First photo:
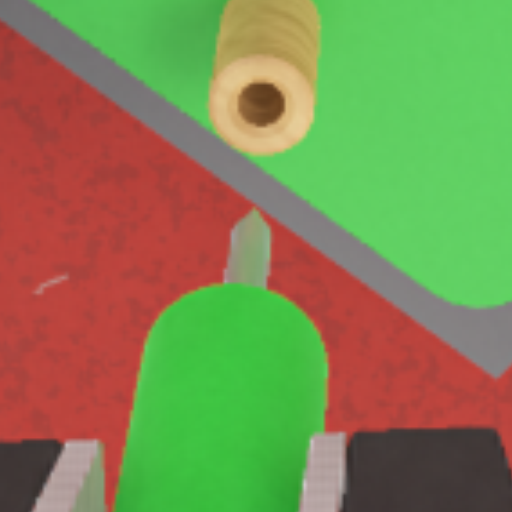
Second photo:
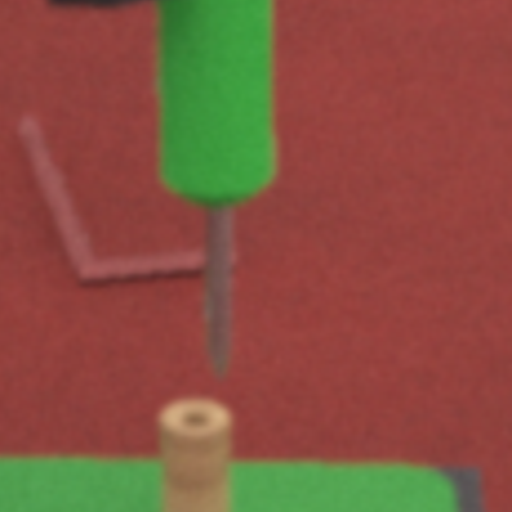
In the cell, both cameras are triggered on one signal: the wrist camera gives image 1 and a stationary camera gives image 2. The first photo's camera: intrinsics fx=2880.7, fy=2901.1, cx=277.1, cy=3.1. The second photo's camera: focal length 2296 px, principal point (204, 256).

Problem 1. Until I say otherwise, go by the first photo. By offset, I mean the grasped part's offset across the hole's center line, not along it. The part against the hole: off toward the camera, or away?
away
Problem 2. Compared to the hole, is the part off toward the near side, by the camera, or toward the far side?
Toward the far side, 4.9 mm.
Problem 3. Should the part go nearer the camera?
Yes
